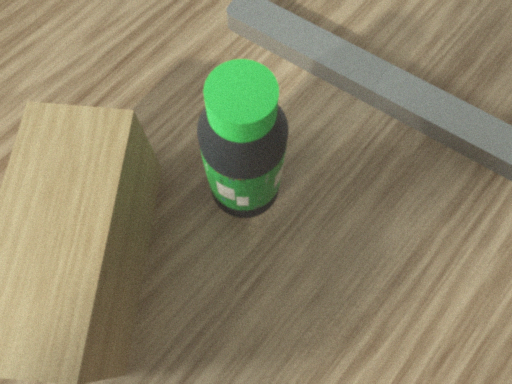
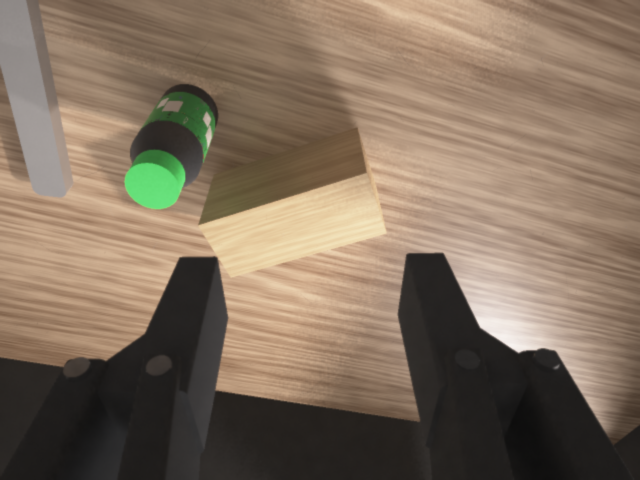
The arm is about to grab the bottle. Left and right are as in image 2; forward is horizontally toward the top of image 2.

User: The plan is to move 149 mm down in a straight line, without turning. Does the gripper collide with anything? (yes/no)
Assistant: no
